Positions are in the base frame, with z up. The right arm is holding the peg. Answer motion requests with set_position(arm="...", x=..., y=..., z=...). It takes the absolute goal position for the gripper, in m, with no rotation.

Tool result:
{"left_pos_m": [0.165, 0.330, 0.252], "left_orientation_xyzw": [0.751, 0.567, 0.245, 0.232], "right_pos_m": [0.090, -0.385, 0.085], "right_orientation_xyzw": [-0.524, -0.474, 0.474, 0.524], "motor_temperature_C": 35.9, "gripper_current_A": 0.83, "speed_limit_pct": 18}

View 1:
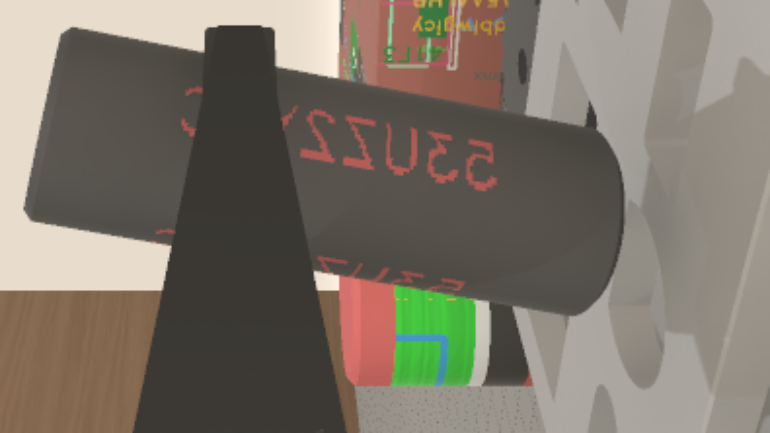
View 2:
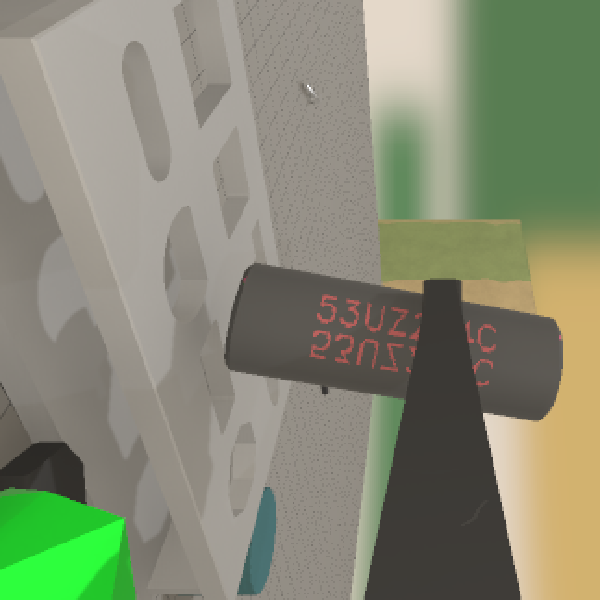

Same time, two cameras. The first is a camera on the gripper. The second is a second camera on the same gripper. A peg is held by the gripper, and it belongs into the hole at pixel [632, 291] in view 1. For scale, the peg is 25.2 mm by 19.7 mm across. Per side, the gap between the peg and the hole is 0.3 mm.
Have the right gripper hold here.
set_position(arm="right", x=0.090, y=-0.385, z=0.085)
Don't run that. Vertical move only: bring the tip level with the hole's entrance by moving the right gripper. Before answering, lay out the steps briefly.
Now at [0.090, -0.385, 0.085]
Move by [0.000, 0.000, -0.009]
x: 0.090 + 0.000 = 0.090
y: -0.385 + 0.000 = -0.385
z: 0.085 - 0.009 = 0.076
Answer: set_position(arm="right", x=0.090, y=-0.385, z=0.076)
